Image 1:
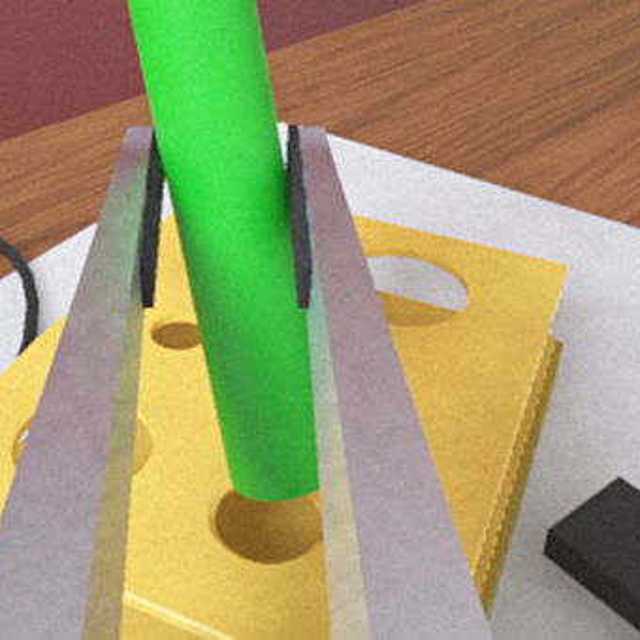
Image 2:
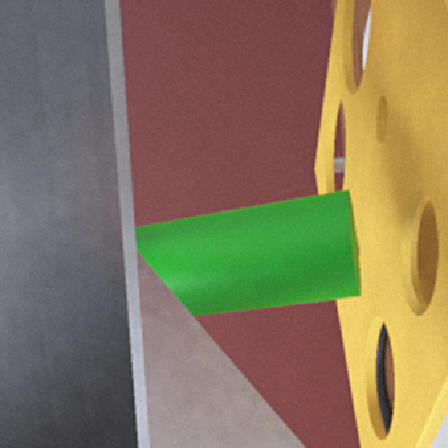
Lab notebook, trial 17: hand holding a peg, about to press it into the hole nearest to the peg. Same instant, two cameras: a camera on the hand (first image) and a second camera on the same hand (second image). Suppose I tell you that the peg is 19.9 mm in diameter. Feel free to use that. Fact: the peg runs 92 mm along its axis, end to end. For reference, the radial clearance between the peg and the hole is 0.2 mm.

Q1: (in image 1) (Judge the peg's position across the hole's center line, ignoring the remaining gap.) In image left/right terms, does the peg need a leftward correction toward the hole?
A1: Yes
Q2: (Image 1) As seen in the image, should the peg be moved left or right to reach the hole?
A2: Left
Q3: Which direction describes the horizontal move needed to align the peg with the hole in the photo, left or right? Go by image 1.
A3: Left
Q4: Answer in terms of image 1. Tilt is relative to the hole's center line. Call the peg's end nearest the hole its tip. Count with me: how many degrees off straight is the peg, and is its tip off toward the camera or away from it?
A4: 11 degrees, toward the camera.
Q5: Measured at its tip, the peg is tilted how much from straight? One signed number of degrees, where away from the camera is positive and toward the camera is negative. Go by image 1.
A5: -11°
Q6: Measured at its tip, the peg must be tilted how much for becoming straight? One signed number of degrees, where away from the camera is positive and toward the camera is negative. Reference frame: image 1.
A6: +11°
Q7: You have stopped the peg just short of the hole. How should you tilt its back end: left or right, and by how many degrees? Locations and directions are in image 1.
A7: Right, 11°
